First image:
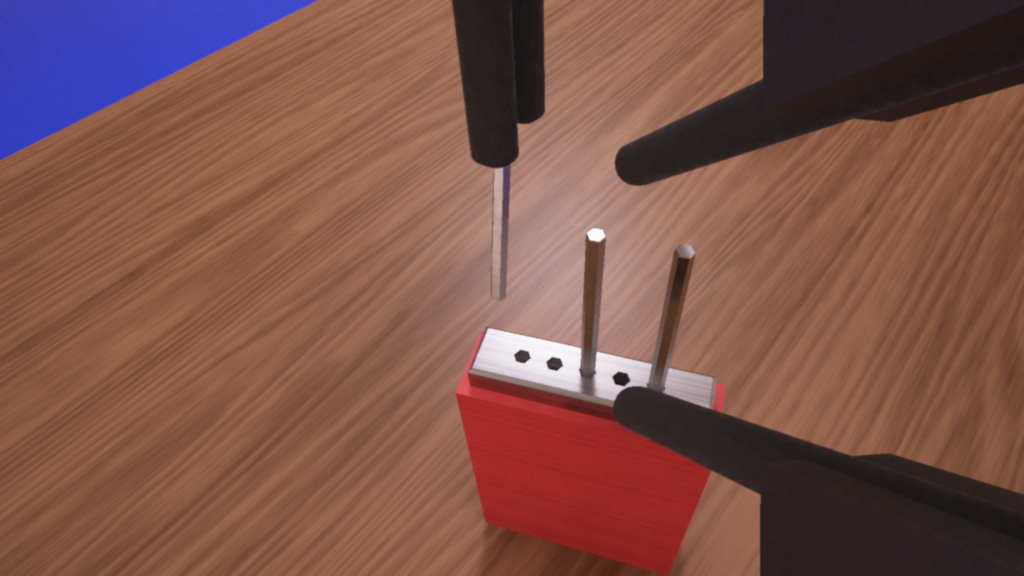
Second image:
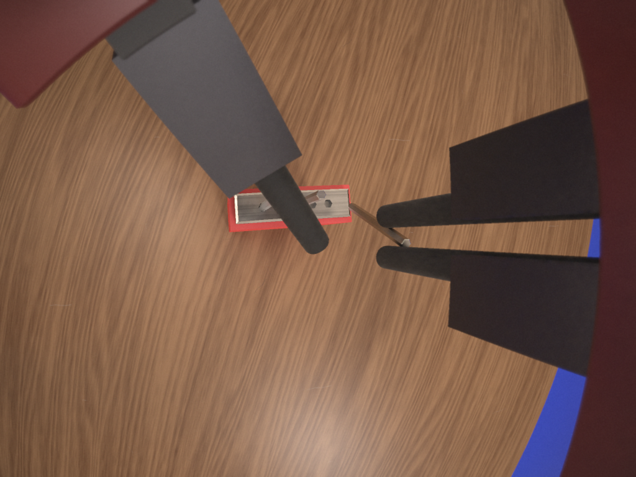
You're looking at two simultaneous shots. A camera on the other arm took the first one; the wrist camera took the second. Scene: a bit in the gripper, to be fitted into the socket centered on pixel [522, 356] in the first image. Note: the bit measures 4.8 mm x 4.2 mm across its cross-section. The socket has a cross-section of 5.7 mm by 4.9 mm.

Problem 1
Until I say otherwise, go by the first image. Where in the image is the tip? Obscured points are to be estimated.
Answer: [498, 297]

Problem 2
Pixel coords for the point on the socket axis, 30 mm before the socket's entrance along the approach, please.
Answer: [517, 295]

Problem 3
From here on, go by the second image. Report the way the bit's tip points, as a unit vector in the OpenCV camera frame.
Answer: [-0.28, -0.32, 0.90]

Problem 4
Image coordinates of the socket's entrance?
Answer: [328, 203]

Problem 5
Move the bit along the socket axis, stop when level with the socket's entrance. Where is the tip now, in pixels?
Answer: [339, 209]

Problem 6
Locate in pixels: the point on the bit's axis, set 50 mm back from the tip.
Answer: [391, 233]

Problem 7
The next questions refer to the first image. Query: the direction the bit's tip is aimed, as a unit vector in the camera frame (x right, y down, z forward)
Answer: [-0.04, 0.85, 0.52]

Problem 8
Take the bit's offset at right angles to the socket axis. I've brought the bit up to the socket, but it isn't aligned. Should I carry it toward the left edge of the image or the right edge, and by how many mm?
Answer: The right edge, 6 mm

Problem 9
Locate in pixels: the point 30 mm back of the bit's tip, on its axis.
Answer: [500, 202]

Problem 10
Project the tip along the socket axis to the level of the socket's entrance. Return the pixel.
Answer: [503, 341]

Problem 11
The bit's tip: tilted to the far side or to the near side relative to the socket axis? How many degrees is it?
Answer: near side, 18°

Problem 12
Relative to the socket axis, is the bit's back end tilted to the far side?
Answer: yes

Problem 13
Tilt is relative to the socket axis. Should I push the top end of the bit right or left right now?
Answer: Left

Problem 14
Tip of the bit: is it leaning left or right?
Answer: Left.

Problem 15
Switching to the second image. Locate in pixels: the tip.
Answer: [351, 206]

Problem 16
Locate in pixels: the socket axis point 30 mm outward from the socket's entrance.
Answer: [343, 198]

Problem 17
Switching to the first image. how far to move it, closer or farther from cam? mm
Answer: closer, 7 mm

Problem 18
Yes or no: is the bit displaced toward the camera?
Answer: No
